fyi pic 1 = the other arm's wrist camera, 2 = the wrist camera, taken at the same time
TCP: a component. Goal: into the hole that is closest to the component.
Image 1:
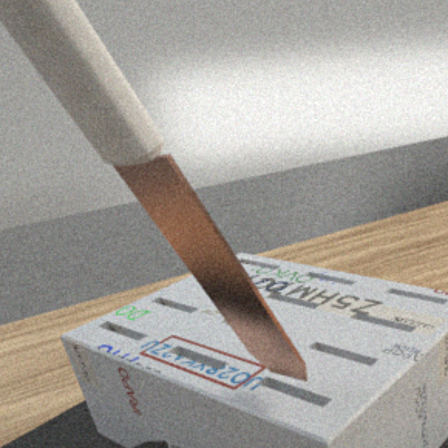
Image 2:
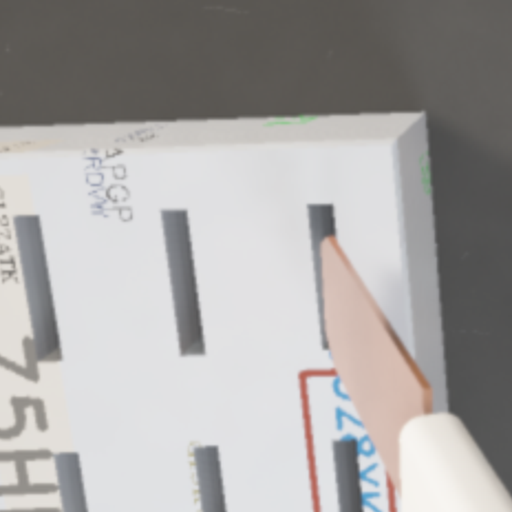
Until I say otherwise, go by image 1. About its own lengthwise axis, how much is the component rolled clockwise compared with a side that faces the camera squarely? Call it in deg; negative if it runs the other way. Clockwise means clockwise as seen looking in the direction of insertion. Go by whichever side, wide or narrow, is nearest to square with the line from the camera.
-27
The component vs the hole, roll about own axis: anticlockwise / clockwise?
clockwise
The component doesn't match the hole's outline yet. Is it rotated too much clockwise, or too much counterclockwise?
It's rotated too much clockwise.
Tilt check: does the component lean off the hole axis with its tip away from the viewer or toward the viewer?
away
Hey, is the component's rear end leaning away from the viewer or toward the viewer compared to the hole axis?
toward
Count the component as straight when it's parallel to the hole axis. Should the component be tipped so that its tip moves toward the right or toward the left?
Its tip should move toward the left.
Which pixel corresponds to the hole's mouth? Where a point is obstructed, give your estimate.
(293, 391)
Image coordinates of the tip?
(288, 376)
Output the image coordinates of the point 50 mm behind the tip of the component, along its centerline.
(196, 242)
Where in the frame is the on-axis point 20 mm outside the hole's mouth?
(283, 334)
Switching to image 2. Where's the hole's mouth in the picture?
(327, 278)
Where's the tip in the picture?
(324, 286)
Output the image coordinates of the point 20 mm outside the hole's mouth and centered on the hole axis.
(306, 304)
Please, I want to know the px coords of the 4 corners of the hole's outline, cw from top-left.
(306, 204), (333, 203), (347, 349), (322, 350)
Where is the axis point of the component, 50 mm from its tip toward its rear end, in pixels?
(389, 400)
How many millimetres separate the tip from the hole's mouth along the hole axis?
5.7 mm
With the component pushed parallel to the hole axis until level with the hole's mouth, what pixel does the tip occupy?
(330, 279)
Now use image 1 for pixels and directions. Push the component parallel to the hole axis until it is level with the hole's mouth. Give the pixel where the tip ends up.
(291, 391)
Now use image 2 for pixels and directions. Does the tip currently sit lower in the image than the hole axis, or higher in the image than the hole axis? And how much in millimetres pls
lower, 0.3 mm
